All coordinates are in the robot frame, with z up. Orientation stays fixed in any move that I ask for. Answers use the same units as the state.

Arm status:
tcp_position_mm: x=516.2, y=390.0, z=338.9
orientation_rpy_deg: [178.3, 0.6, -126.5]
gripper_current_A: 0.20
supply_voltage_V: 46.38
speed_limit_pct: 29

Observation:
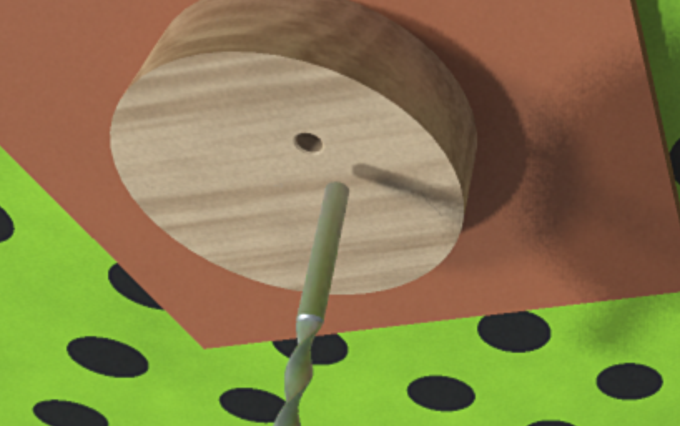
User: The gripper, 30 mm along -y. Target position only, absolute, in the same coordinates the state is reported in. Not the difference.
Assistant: x=516.2, y=360.0, z=338.9

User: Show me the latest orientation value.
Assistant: [178.3, 0.6, -126.5]

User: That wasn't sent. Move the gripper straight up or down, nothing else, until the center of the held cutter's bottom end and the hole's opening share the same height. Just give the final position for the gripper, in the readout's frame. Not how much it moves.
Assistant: x=516.2, y=390.0, z=333.1
